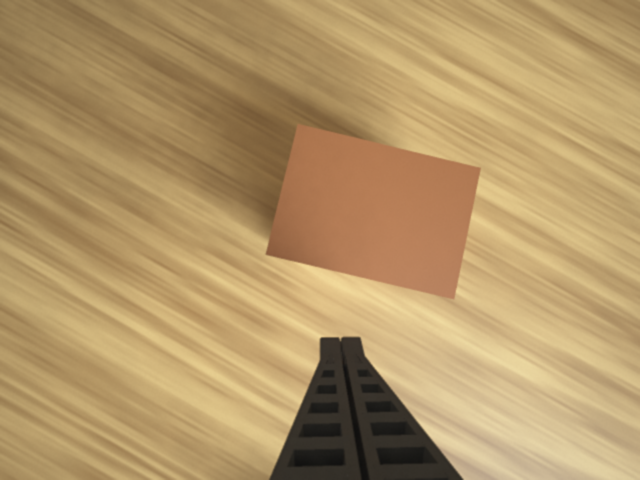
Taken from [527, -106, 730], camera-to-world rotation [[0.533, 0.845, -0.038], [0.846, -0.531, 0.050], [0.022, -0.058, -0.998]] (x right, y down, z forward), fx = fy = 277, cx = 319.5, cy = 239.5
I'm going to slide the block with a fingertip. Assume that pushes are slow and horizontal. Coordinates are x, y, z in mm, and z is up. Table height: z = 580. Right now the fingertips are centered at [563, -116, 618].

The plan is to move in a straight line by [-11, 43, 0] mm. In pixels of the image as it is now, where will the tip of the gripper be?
[414, 266]

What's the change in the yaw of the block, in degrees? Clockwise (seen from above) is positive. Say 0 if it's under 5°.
-20

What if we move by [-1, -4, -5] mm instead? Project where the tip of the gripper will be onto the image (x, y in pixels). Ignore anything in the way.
[330, 346]

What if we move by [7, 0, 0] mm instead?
[349, 362]
